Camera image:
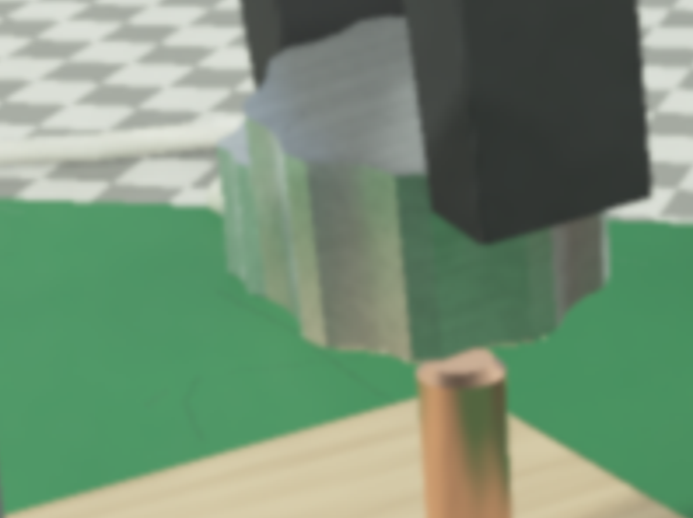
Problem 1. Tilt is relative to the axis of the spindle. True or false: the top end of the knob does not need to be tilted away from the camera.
False

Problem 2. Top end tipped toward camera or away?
toward

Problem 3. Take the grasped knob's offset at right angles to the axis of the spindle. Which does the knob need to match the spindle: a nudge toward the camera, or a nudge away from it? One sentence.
It needs a nudge away from the camera.

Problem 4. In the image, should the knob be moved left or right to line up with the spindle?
Right

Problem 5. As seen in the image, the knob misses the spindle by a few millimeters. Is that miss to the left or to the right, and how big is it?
To the left, 1.3 mm

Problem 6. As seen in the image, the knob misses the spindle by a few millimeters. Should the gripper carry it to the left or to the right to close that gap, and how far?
To the right, 1.3 mm
